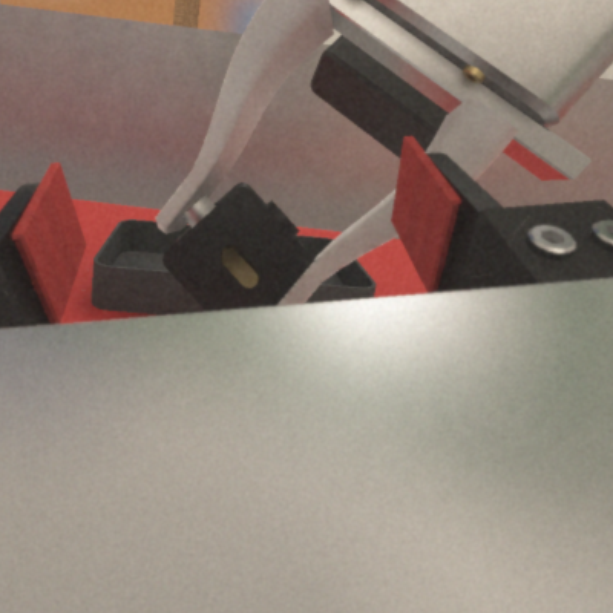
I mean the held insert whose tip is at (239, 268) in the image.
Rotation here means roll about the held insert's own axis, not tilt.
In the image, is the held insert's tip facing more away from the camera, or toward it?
toward

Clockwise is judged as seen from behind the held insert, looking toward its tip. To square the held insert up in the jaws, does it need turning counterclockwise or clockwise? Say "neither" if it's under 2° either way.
clockwise

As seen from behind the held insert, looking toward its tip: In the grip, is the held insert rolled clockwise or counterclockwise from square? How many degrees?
counterclockwise, 8°
